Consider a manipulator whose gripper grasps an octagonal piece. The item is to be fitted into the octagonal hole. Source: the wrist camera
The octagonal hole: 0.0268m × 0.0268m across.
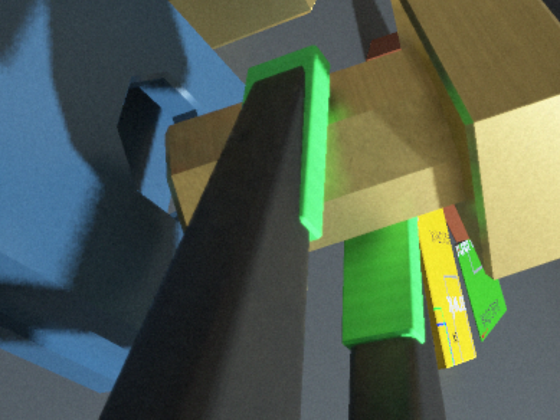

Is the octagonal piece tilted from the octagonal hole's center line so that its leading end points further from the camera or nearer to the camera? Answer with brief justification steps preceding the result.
If it were straight, the octagonal piece would be seen about 55° from end-on
It's seen about 77° from end-on
Its tail end leans 77 - 55 = 22° further from the camera, so its leading end points nearer to the camera
So: Nearer
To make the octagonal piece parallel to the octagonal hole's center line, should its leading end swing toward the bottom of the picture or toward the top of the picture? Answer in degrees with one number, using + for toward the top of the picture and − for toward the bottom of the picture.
1
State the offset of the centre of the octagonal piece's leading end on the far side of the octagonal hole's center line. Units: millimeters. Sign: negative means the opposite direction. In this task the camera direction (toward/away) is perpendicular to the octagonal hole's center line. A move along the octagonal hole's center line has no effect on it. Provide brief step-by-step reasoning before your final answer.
Leading end at [192, 201], octagonal hole at [172, 143]
Gap along the axis ≈ 10.6 mm
Pushed straight in, it lands at [144, 215]
Its miss has a component of 47.3 px nearer to the camera
Scale that way ≈ 3.34 px/mm
Offset = 47.3 / 3.34 = 14.2 mm
So: -14.2
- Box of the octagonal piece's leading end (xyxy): [164, 133, 218, 274]
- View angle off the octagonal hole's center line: 55 degrees
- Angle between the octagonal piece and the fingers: 105 degrees
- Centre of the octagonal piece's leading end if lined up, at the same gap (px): [216, 128]
